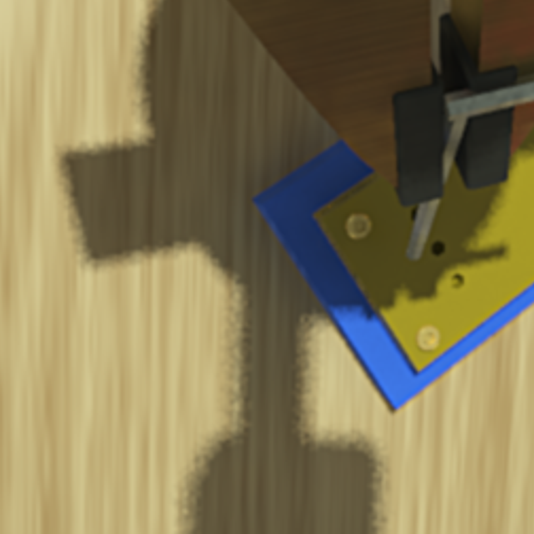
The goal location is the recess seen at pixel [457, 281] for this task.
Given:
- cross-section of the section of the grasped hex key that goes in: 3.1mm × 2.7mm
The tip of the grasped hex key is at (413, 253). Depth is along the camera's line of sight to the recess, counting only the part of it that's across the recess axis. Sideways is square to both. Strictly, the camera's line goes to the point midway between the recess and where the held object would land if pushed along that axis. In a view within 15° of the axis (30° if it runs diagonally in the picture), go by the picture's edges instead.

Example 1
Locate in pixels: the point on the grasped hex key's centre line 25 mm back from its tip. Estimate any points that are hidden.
(424, 217)
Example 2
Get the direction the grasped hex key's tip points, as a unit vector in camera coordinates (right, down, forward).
[-0.10, 0.31, 0.94]
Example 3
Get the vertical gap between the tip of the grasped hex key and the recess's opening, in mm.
10.3
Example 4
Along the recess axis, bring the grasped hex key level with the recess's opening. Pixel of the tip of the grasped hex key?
(395, 244)
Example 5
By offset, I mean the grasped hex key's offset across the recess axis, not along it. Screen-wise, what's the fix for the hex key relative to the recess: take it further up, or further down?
Take it further down on the screen.
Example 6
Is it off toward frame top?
Yes
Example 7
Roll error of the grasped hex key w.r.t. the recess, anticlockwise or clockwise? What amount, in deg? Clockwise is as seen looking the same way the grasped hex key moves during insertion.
Hard to tell from this view: probably between 31.0° clockwise and 8.0° anticlockwise. A closer look or another angle would help.
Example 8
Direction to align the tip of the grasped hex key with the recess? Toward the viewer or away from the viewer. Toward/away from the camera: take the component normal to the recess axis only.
away
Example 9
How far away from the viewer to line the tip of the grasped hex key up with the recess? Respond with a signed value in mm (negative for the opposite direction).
16.8
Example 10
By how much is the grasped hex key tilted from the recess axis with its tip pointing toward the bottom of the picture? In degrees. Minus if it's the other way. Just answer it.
14.3
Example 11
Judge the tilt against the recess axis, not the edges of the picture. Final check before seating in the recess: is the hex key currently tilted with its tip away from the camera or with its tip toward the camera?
It is tilted with its tip 26.1° away from the camera.
